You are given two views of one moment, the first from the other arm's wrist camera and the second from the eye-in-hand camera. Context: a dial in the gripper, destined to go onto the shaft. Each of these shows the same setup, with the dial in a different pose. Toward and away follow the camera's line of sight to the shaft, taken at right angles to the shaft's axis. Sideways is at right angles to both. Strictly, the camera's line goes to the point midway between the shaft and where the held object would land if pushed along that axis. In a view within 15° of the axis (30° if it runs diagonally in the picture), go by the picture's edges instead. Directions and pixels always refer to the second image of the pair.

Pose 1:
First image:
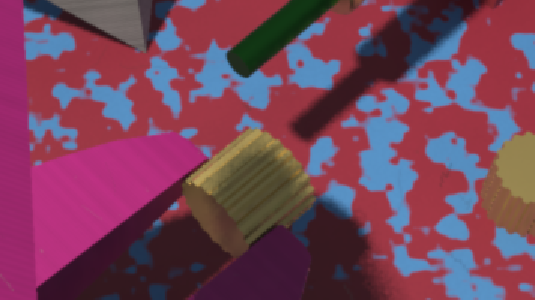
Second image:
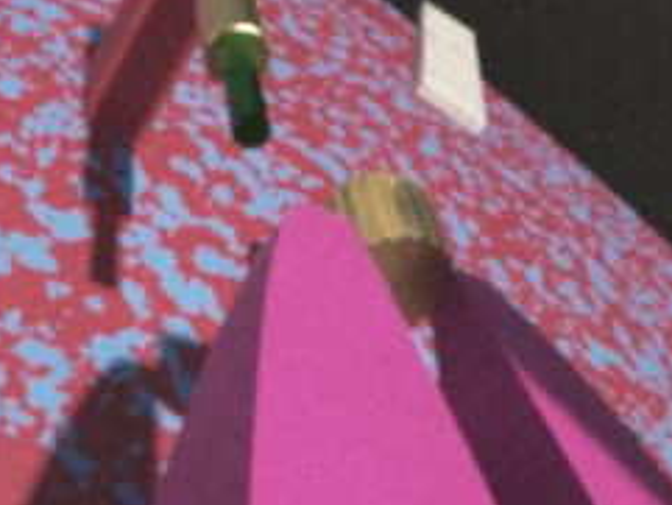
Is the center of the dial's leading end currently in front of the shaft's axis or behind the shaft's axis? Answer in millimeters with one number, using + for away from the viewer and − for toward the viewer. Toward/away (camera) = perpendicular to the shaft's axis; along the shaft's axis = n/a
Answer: +15

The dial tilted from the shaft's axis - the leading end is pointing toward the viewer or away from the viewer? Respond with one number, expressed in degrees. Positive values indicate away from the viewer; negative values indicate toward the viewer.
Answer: +1
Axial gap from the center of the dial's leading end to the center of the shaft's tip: 11 mm

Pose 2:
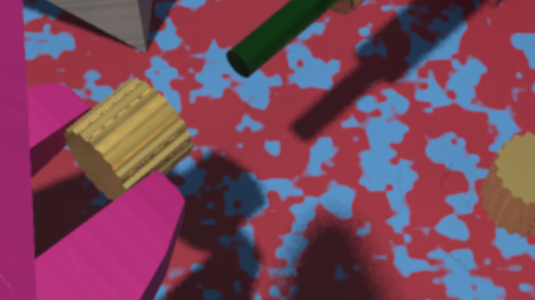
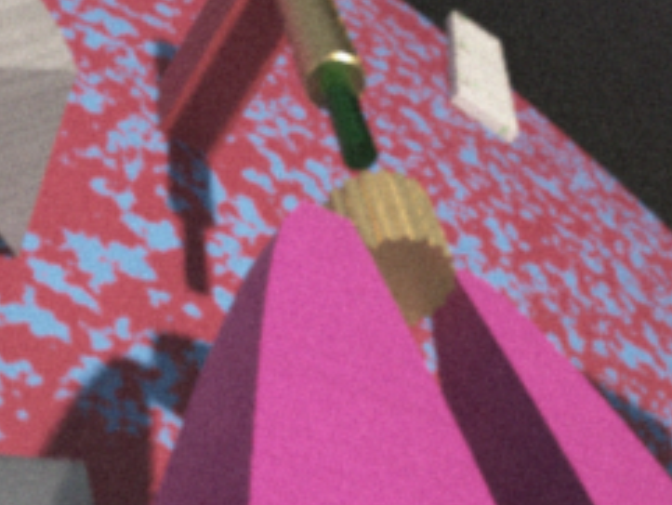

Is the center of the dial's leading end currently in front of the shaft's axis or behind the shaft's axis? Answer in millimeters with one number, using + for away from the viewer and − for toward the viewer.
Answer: -2

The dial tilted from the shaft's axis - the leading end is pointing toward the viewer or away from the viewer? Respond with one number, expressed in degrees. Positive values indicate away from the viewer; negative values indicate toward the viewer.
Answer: 0
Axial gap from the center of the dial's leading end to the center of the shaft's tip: 19 mm

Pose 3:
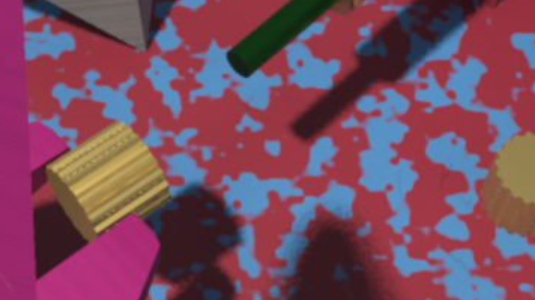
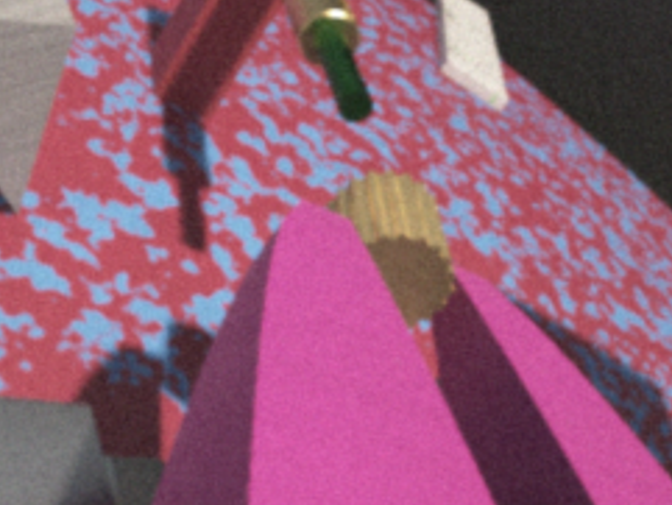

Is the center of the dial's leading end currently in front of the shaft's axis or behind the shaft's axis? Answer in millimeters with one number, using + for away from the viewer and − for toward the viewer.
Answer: +4

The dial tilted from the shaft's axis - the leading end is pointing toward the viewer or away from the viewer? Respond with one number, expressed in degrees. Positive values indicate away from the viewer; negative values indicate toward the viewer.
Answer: +5
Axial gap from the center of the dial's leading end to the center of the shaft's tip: 27 mm

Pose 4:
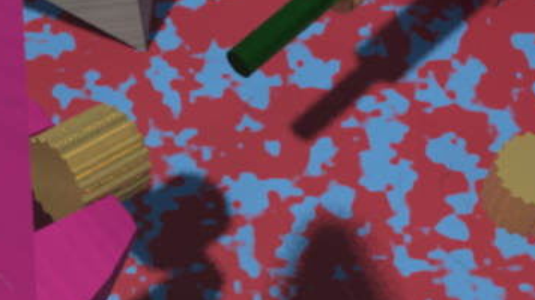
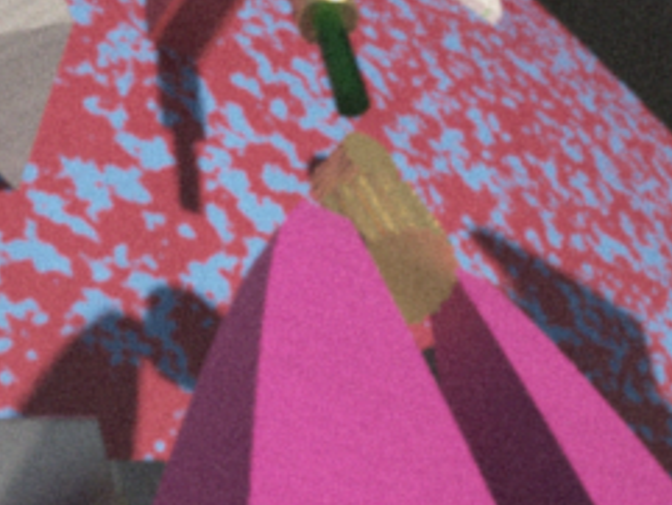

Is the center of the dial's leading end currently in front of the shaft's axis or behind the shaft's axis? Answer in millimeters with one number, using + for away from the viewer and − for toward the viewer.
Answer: -1

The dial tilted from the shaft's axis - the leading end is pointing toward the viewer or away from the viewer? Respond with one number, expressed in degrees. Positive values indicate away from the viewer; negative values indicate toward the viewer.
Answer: +14
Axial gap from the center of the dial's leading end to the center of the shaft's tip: 29 mm

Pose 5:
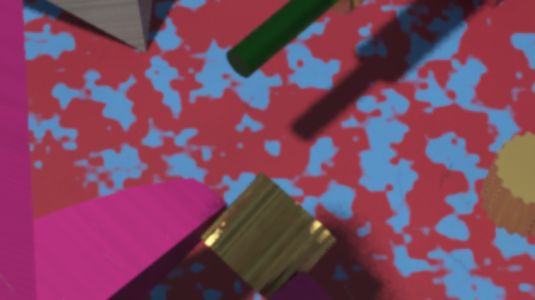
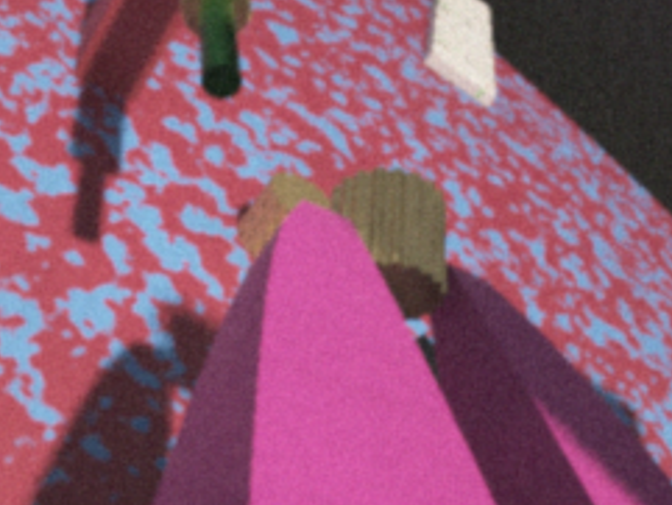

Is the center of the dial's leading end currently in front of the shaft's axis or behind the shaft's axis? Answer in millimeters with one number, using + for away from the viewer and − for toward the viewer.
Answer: +19

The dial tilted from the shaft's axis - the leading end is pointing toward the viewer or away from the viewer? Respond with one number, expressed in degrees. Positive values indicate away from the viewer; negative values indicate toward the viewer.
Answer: -15
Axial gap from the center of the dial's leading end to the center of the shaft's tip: 14 mm

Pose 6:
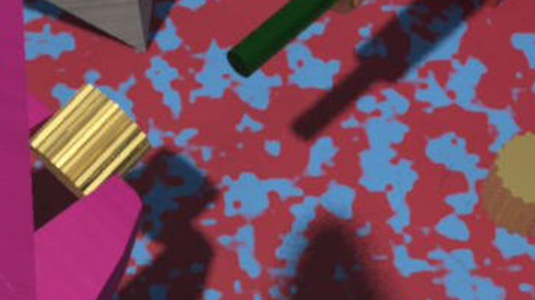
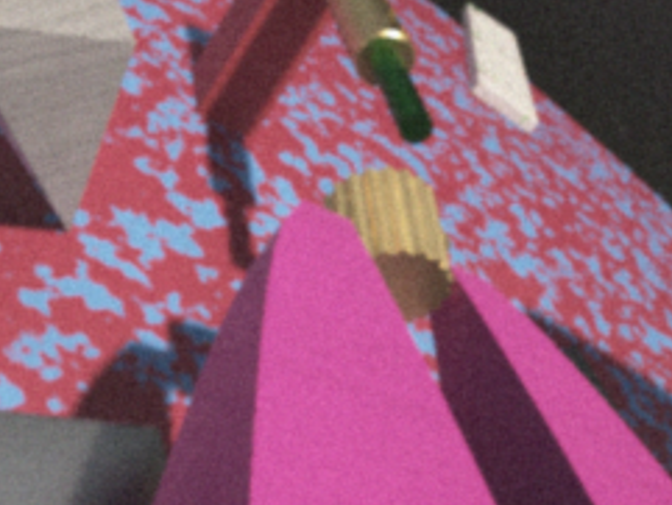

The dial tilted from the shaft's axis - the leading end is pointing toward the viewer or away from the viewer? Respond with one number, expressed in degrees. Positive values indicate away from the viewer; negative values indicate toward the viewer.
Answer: -8
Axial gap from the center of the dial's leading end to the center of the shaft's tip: 23 mm
